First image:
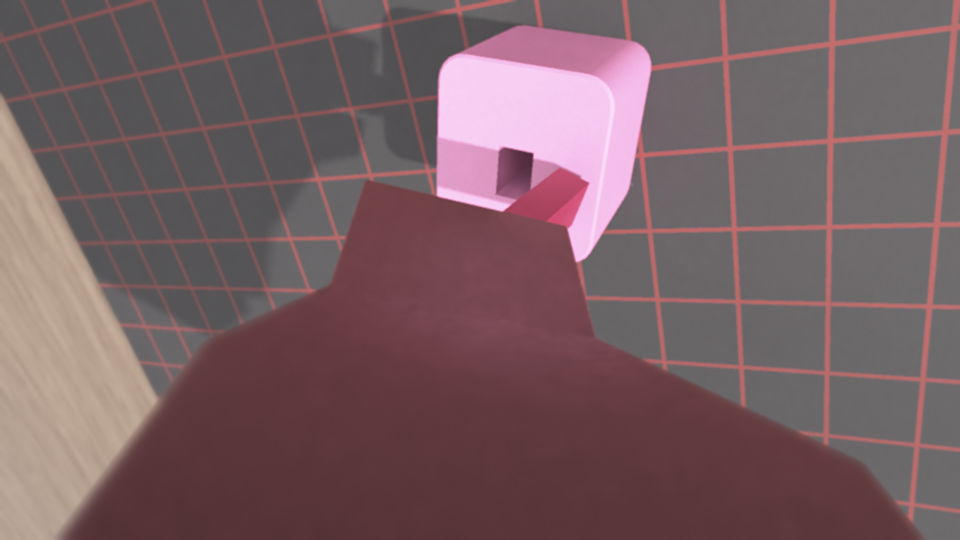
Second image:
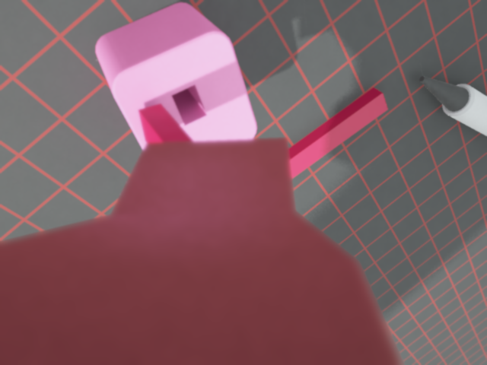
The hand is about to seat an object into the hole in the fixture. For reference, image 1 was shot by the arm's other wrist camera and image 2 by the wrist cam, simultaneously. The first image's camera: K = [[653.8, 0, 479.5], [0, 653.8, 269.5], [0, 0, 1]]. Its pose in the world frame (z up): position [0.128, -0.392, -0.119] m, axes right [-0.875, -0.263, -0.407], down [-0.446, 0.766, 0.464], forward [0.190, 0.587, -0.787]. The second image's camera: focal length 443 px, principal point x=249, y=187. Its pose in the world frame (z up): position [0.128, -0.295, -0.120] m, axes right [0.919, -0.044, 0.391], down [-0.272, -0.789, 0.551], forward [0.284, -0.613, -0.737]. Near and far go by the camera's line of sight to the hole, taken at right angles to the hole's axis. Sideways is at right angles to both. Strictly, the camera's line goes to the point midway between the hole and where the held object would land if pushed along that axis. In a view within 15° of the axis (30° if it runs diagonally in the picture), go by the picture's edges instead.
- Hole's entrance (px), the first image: x=514, y=174
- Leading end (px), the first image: x=566, y=196
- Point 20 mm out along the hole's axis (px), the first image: x=462, y=224
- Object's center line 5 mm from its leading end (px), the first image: x=553, y=207
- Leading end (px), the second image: x=152, y=121
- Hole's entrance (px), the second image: x=189, y=105
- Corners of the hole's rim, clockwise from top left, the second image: x=171, y=95, x=195, y=84, x=207, y=115, x=184, y=126
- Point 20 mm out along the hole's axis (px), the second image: x=218, y=146
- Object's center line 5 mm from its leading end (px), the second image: x=159, y=131
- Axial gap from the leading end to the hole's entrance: 1.4 mm
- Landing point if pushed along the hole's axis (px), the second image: x=151, y=119
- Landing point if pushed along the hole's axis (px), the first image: x=569, y=193
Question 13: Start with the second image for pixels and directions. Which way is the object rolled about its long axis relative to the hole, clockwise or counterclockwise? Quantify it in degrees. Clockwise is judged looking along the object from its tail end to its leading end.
13.2° clockwise
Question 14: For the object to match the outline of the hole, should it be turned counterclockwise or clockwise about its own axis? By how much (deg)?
13.2° counterclockwise
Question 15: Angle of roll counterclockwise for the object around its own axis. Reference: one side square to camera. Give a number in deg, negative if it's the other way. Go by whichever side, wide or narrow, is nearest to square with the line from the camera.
-23.4
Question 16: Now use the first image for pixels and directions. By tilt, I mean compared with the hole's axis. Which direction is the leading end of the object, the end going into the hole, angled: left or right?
right
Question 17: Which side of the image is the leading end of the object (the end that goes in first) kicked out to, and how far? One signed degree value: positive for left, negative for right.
-5.5°
